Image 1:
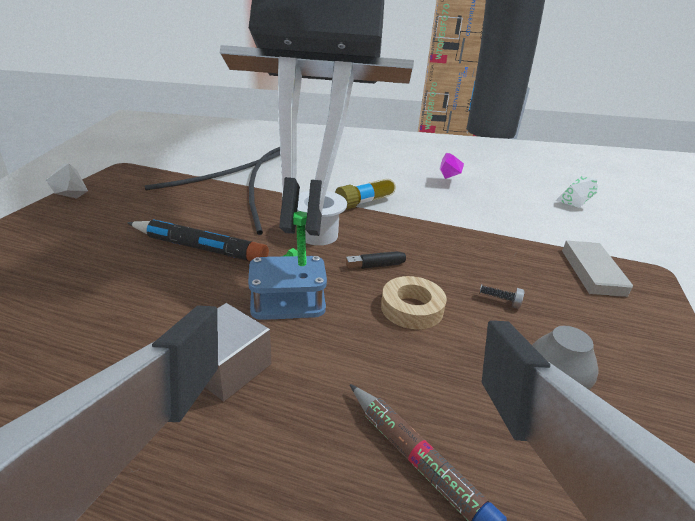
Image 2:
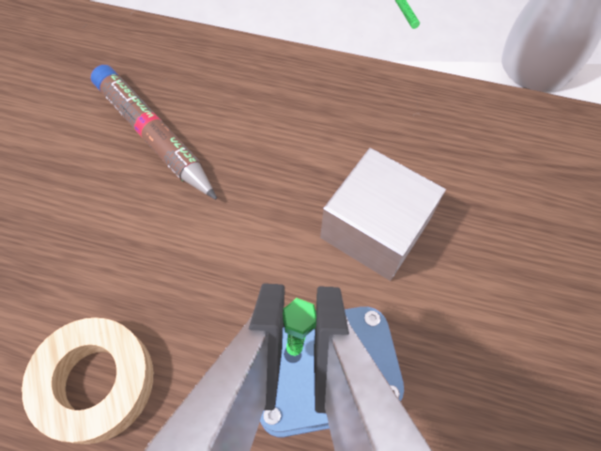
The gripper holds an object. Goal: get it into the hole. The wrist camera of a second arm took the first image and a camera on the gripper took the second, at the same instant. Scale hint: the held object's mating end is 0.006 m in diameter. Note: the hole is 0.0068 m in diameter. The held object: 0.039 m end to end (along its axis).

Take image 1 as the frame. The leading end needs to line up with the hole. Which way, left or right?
Right

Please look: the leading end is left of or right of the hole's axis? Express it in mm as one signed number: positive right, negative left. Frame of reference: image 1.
-0.6

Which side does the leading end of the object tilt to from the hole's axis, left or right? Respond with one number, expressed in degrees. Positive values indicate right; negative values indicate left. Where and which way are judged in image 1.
2.1

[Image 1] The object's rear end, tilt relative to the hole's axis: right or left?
Left
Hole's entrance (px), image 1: x=303, y=275
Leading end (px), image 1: x=302, y=264
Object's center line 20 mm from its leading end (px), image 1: x=301, y=239
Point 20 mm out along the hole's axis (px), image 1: x=303, y=251
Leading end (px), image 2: x=294, y=347
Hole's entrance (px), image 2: x=292, y=353
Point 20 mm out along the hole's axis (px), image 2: x=292, y=340
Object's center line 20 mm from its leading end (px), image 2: x=297, y=332
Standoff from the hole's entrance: 9.7 mm
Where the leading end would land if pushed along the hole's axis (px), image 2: x=294, y=353
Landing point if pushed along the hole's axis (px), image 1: x=302, y=275
